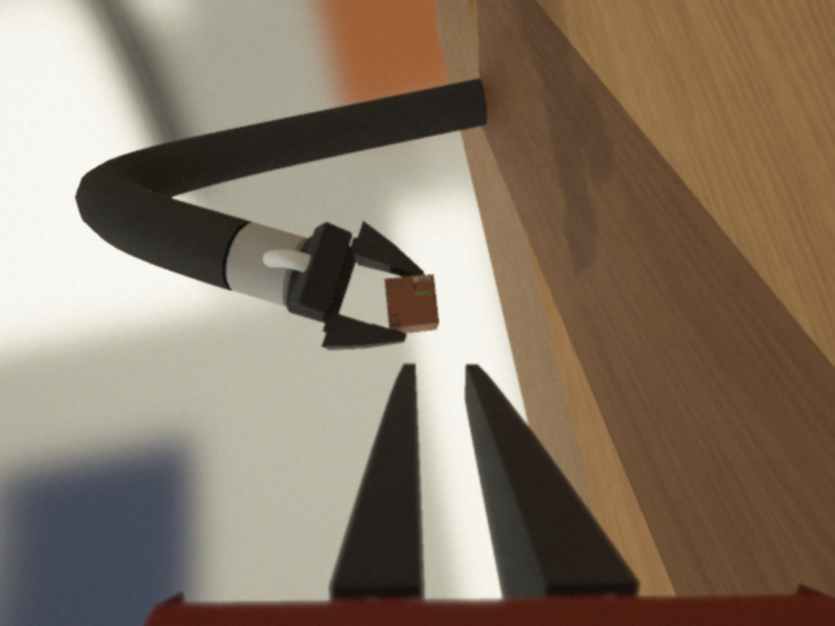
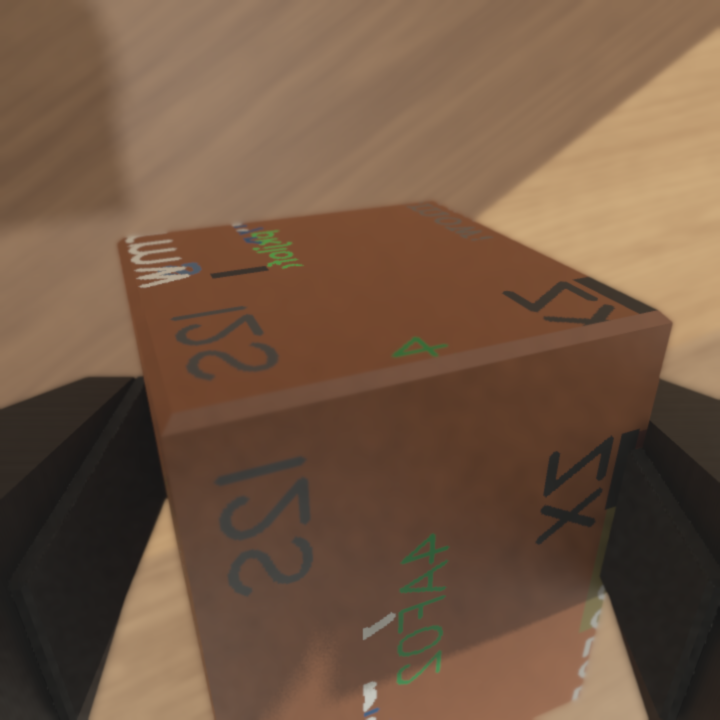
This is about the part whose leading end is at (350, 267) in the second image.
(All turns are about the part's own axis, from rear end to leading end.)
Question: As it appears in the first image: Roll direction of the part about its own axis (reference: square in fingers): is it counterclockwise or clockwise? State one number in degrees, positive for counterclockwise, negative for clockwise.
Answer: 23
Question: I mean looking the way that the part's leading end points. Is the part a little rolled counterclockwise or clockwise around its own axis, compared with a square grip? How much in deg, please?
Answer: Clockwise, 23 degrees
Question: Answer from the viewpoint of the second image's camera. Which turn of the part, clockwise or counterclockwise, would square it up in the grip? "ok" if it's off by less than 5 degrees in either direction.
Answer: Clockwise
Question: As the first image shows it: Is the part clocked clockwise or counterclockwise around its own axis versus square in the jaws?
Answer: Counterclockwise
